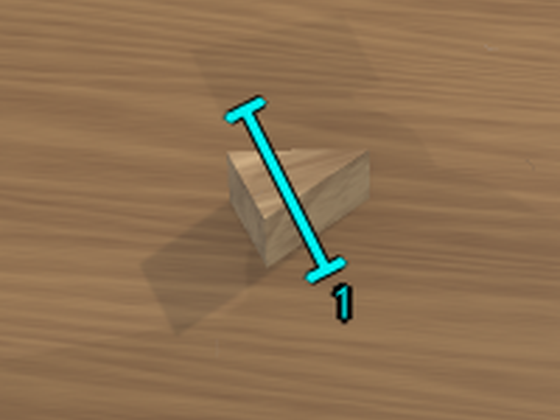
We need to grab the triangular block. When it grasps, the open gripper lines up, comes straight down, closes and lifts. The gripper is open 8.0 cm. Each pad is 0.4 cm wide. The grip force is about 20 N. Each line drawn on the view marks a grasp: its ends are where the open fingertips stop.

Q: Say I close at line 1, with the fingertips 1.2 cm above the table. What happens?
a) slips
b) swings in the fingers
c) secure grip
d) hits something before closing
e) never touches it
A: c
